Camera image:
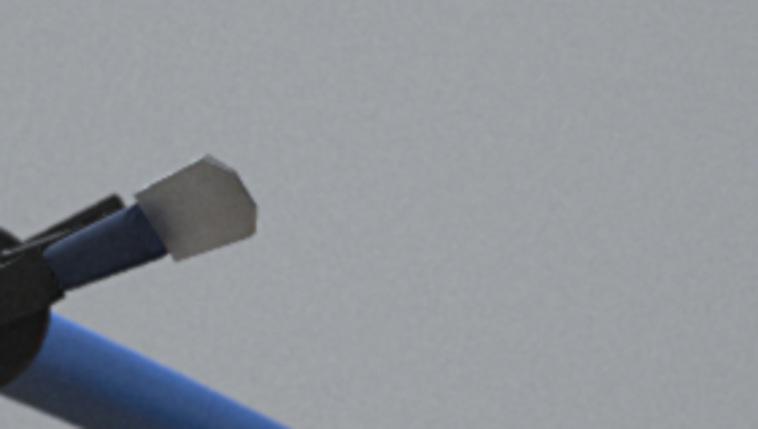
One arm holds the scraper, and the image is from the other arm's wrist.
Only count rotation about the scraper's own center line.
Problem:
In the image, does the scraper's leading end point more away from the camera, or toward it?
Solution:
Toward
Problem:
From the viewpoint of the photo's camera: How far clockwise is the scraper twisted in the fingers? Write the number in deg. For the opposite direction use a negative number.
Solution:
-4
